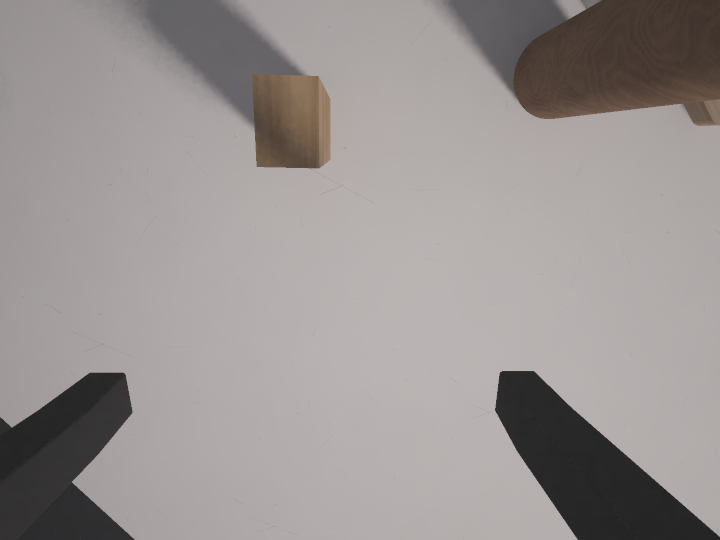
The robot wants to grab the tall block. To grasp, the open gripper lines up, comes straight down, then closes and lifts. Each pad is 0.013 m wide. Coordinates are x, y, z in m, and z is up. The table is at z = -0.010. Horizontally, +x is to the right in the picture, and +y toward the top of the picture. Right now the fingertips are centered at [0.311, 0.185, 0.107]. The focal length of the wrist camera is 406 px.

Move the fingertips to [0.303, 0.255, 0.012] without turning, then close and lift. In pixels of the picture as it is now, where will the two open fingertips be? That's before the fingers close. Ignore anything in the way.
[196, 127] and [420, 128]

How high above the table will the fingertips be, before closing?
0.022 m

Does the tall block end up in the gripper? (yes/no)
yes

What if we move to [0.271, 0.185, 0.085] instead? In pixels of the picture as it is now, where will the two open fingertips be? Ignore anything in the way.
[36, 353] and [347, 352]

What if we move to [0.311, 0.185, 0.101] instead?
[140, 380] and [489, 379]

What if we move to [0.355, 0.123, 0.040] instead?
[320, 422] and [528, 421]

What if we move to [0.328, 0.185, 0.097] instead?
[203, 372] and [539, 371]

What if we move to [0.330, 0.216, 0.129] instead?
[139, 321] and [640, 320]

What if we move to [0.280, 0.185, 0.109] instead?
[4, 398] and [381, 396]

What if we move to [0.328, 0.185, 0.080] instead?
[223, 343] and [518, 343]
